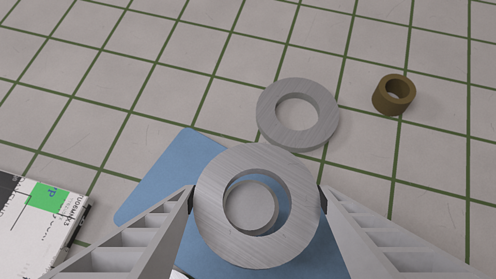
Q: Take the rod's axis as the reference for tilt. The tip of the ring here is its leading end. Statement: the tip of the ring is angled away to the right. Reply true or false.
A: false
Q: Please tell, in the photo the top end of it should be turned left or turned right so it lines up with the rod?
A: left
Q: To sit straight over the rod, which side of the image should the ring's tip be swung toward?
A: Right
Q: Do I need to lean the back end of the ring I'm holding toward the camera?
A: No.
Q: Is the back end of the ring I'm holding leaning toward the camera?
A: Yes.
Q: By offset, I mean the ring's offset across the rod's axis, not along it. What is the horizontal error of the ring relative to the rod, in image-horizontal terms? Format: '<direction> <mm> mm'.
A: right 3 mm
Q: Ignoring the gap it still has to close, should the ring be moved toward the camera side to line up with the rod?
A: No
